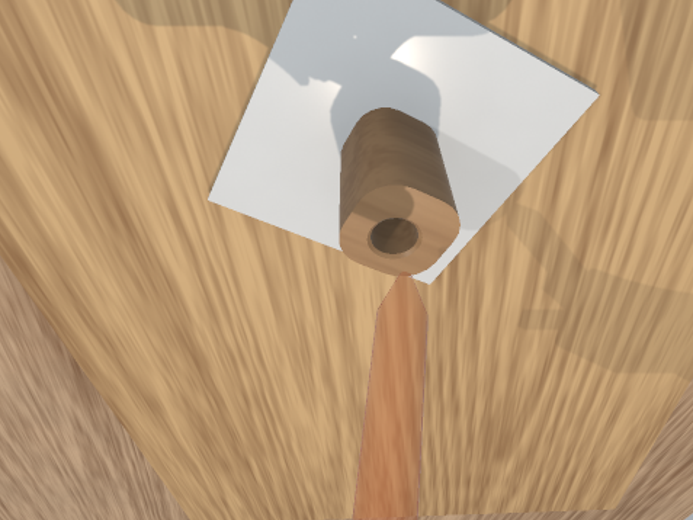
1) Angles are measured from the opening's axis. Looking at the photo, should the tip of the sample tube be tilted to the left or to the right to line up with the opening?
To the left.

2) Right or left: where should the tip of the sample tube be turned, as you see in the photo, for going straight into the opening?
left

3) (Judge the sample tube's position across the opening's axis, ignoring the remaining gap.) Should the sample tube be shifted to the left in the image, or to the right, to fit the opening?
It should be shifted to the left.

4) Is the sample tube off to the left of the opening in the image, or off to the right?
It's off to the right.

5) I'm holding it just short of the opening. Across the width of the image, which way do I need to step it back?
To the left.

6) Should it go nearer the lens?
No

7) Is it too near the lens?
Yes

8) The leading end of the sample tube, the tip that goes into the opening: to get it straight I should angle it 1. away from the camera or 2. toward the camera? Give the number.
1

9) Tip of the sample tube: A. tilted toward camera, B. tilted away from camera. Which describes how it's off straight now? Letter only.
A
